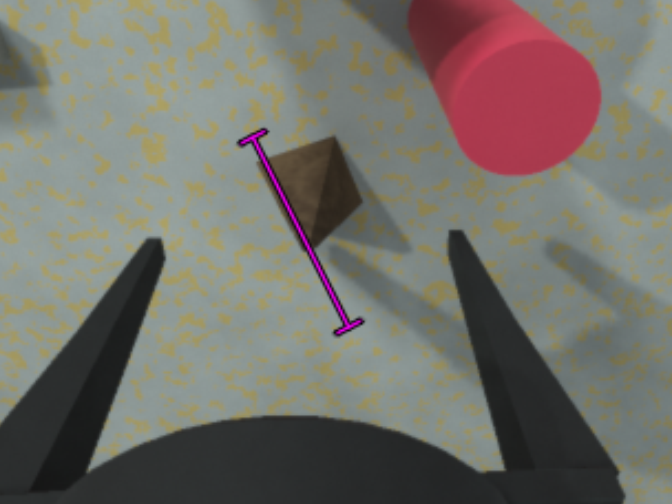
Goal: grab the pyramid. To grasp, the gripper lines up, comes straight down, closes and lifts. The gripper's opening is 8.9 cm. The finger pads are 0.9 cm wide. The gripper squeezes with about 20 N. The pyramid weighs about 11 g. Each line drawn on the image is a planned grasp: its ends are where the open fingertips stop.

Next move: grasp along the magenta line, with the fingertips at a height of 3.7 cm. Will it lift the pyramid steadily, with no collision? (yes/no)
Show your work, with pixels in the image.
Open fingertips: (252, 137) and (348, 327)
Way in: clear.
The fingers overlap it by 0.4 cm from their tips.
Width at the pads: 0.6 cm
Once gripped, the pads press on it about 20° from head-on.
Weight: about 11 g
Center of mass: (309, 198), 0.0 cm horizontally from the middle of where it's gripped
The pads can hold that.
Answer: yes
